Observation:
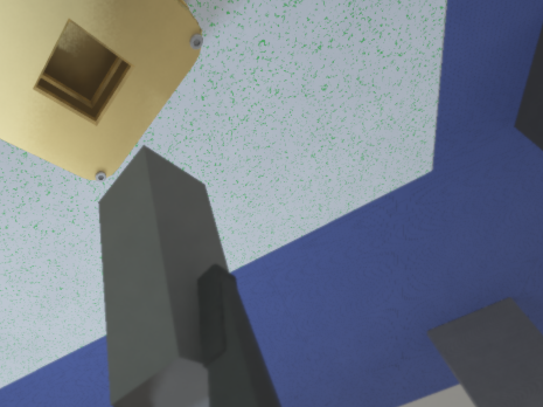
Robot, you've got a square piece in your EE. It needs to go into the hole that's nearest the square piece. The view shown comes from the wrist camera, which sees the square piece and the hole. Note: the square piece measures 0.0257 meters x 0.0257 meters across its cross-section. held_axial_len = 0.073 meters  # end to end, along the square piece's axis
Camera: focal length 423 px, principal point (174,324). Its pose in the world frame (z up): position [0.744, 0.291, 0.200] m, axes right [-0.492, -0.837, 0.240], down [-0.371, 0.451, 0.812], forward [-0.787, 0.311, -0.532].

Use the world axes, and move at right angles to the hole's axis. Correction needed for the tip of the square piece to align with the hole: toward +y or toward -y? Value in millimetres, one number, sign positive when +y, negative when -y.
6
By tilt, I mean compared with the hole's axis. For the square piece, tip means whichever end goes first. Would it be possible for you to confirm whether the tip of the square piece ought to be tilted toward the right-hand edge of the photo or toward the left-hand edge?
It ought to be tilted toward the left-hand edge.
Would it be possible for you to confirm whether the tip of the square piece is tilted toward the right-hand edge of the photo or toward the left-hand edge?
It is tilted toward the right-hand edge.
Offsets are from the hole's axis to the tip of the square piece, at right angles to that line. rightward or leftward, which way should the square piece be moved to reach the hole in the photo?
leftward
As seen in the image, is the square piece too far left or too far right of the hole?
Too far right
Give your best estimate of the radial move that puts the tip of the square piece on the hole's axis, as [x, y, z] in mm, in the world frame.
[16.0, 6.1, 0.0]
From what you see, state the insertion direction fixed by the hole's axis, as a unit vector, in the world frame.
[0.00, 0.00, -1.00]
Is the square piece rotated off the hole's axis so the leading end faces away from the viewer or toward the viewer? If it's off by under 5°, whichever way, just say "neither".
neither
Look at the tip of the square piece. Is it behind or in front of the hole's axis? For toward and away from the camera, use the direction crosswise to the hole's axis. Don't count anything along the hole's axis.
Behind
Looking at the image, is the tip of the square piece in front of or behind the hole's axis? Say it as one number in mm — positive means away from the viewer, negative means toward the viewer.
13
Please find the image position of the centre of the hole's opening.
(84,77)
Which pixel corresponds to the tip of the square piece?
(151,193)
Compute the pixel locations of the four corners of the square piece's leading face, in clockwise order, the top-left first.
(143,144), (205,184), (158,232), (98,201)
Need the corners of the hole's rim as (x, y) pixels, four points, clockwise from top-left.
(69,22), (131,67), (96,123), (36,88)
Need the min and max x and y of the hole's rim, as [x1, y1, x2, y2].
[36, 22, 131, 123]
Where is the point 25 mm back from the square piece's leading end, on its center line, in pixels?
(160,247)
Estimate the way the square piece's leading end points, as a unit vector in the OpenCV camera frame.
[-0.14, -0.82, 0.55]
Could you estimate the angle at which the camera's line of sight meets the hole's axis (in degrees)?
26.2
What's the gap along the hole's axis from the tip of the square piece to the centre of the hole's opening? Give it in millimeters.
58 mm
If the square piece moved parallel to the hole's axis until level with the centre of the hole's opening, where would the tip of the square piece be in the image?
(121,100)
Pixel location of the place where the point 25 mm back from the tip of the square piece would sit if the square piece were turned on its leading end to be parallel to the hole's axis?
(169,246)
